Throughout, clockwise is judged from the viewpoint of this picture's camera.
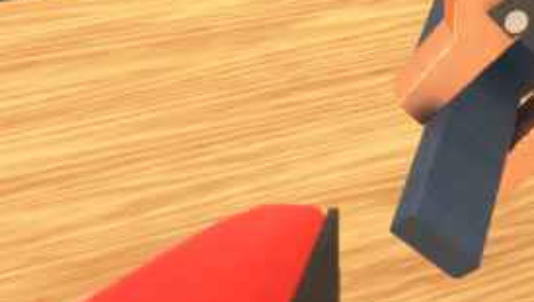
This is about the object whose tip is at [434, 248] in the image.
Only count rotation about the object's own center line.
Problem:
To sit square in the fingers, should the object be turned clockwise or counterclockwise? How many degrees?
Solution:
6.5 deg clockwise
